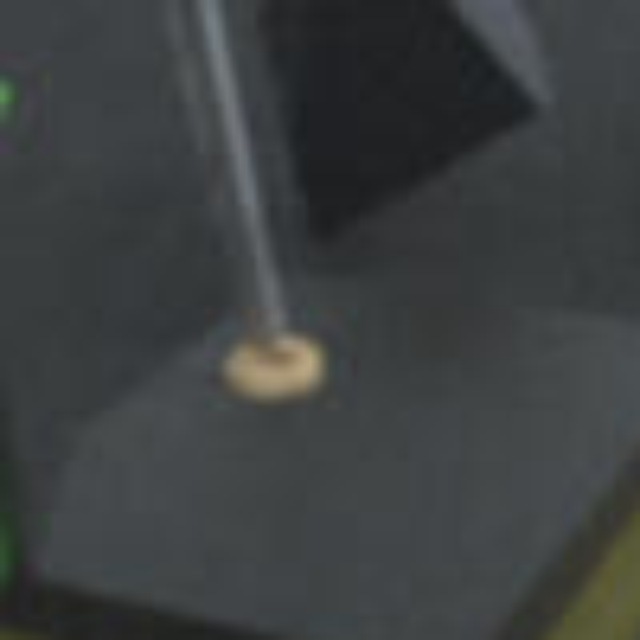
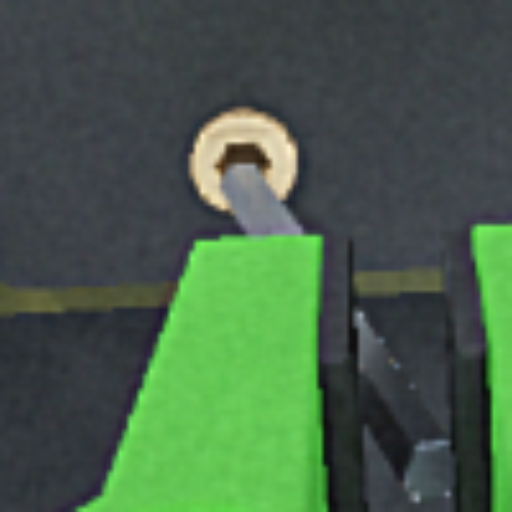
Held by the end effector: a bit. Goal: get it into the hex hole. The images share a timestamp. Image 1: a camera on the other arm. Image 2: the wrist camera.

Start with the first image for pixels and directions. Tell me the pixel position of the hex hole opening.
(274, 356)
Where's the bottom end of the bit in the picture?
(265, 339)
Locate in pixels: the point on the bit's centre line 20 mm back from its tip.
(232, 193)
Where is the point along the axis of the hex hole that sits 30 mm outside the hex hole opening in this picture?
(254, 99)
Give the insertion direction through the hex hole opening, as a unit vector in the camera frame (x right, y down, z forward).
[0.03, 0.97, 0.23]
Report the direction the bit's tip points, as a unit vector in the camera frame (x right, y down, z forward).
[0.11, 0.88, 0.46]
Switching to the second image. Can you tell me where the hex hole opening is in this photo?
(243, 167)
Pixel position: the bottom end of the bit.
(242, 183)
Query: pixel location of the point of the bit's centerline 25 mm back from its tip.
(300, 271)
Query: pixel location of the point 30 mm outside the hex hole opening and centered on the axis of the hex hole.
(222, 288)
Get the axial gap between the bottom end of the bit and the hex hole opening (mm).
1.9
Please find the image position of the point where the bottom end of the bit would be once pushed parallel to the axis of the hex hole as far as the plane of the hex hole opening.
(243, 177)
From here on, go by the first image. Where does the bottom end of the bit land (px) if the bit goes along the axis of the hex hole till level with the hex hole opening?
(266, 355)
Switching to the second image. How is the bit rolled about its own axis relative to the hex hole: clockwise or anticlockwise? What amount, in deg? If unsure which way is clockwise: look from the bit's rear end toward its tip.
0°
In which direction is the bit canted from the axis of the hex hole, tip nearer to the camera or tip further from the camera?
further
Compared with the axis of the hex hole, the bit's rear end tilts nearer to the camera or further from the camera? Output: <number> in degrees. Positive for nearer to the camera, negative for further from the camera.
5
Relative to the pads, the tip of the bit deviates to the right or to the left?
left
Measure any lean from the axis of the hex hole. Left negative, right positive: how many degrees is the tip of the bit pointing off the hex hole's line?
-14°
